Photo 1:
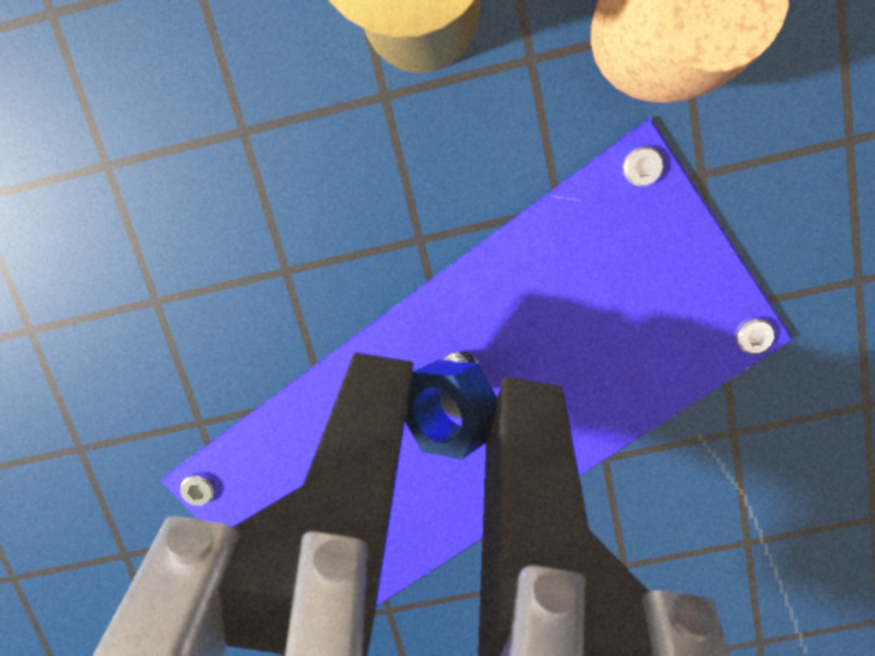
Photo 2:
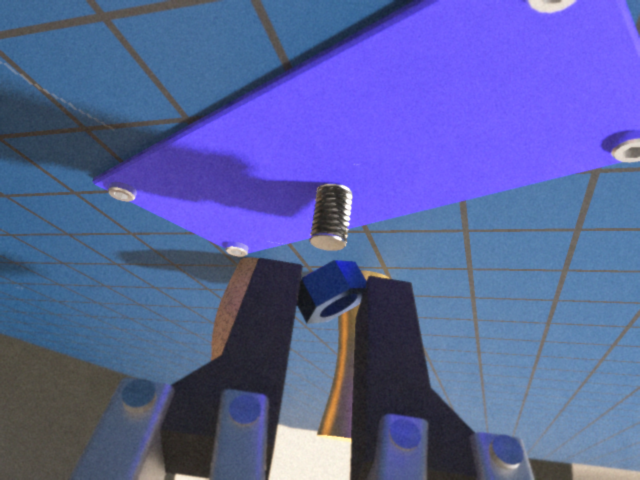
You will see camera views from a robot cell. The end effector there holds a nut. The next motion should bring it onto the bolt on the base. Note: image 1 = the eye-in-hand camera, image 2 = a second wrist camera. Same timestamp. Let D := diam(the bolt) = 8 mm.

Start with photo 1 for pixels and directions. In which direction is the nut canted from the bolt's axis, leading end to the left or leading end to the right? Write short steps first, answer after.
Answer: Leading end at (462, 400)
10 mm back along its center line: (423, 423)
If it were straight, that would be at (463, 428)
The difference has a component of 40.1 px to the left
At about 7.04 px/mm, that's 40.1 / 7.04 = 5.7 mm
Its back end leans asin(5.7 / 10) = 35° that way, so its leading end points to the right
Answer: right
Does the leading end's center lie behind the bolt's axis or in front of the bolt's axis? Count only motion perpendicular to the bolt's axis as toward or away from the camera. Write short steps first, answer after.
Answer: Photo 1: leading end at (462, 400), bolt at (460, 397)
Photo 2: leading end at (323, 277), bolt at (327, 243)
Let g be the gap along the axis, d the offset away from photo 1's camera, and s the offset to the right in photo 1
s ≈ 0.2 mm
In photo 1 it looks 0.5 mm out along the axis: 0.38 g + 0.92 d = 0.5
In photo 2 it looks 7.1 mm out along the axis: 0.92 g - 0.4 d + 0.07 s = 7.1
Solving: g = 6.7 mm, d = -2.2 mm
Answer: in front
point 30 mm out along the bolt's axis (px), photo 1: (465, 491)
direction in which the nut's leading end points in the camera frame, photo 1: [0.58, -0.24, 0.78]
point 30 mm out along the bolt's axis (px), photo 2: (306, 391)
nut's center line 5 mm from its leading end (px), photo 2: (334, 298)
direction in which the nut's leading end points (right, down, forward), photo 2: [-0.45, -0.80, 0.40]
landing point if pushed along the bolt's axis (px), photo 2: (327, 247)
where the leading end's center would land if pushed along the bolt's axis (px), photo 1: (461, 384)
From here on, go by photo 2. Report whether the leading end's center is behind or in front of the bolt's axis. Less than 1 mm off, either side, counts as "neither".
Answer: behind
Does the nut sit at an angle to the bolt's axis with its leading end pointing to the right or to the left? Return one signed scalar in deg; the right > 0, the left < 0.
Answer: -34
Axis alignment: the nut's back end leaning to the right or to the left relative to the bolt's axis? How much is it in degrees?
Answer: 34° right
